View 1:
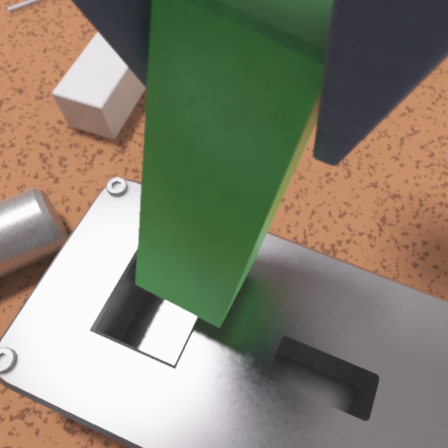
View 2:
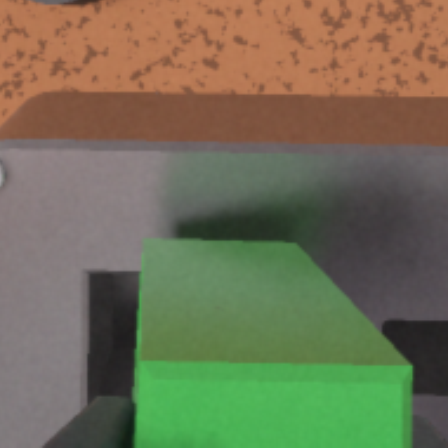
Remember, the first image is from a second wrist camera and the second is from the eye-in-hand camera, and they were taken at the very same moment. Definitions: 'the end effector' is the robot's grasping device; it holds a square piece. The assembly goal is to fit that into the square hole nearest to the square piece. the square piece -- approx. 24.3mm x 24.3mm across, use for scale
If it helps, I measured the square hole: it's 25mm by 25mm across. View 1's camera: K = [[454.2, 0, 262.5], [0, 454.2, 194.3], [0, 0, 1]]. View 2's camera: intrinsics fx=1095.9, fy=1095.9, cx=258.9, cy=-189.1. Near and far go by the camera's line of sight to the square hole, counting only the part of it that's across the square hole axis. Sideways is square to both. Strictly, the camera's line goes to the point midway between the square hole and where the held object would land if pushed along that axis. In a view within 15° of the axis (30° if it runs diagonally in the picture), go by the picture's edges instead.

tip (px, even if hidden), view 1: (198, 271)
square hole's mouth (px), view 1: (155, 304)
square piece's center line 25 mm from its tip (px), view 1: (213, 219)
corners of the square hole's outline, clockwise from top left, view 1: (138, 251), (212, 282), (173, 364), (93, 328)
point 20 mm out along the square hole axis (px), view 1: (141, 282)
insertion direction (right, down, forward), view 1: [-0.04, 0.49, 0.87]
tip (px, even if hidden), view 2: (215, 321)
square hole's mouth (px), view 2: (160, 352)
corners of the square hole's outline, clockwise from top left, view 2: (87, 276), (235, 279), (234, 428), (86, 424)
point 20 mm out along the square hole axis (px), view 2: (144, 416)
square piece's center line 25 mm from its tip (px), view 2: (226, 360)
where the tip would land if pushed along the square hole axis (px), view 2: (220, 290)
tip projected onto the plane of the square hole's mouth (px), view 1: (202, 285)
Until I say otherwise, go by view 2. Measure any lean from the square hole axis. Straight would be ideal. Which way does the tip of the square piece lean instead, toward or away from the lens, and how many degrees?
Away from the lens, 15°
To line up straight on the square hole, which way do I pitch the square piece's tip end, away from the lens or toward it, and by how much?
Toward the lens, 15°
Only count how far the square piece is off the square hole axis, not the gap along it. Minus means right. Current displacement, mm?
-7.8 mm
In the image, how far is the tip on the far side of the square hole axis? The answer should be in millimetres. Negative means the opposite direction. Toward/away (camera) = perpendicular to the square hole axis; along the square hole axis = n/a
-12.2
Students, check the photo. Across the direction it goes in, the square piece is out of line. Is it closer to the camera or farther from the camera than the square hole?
Closer
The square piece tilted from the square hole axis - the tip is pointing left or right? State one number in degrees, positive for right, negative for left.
-5
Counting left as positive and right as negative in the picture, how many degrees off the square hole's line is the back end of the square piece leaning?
-5°
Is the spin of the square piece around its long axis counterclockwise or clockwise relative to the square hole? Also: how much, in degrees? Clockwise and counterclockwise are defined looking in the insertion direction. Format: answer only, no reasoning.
2° clockwise
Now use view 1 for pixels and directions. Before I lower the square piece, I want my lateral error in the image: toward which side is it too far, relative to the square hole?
The right.
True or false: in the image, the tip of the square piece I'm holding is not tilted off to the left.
False
